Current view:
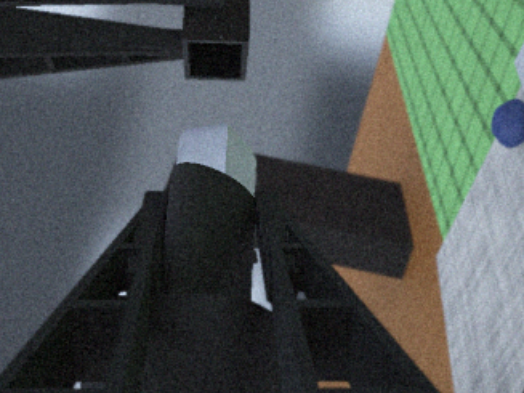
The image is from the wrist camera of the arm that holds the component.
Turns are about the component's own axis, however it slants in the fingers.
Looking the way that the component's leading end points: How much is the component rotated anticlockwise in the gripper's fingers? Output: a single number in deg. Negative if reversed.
25
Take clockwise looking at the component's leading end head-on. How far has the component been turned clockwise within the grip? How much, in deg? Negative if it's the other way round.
25
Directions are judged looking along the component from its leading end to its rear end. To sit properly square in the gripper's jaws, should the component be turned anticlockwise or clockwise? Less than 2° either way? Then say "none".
Anticlockwise
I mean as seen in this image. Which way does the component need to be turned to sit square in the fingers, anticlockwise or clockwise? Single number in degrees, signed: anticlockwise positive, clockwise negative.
-25
